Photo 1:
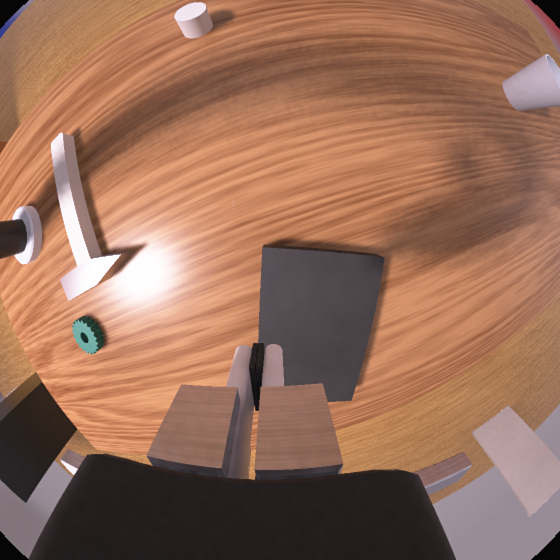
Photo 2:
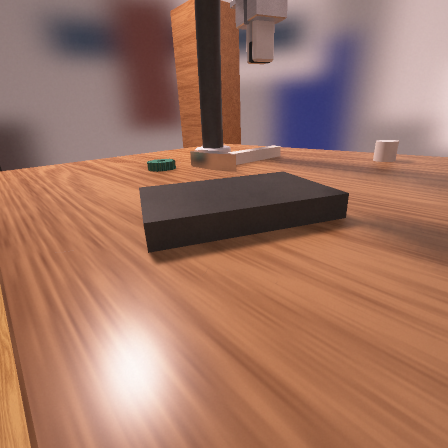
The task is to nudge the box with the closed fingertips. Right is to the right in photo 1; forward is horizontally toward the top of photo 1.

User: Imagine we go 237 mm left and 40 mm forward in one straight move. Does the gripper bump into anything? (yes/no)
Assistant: no
